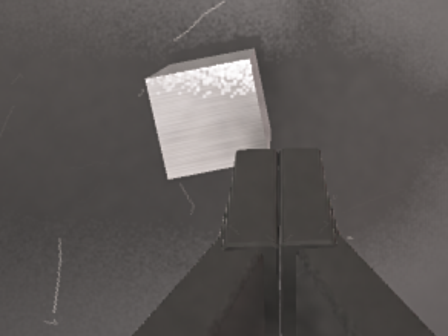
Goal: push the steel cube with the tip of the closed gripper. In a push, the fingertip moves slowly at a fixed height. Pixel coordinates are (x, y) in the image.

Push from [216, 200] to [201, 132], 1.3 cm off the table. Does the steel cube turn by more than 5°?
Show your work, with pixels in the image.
In the image, it goes mostly up.
The center of mass is at [215, 107].
The push's line passes left of the center of mass.
Pushing up, left of the center of mass, turns it clockwise.
Answer: Yes
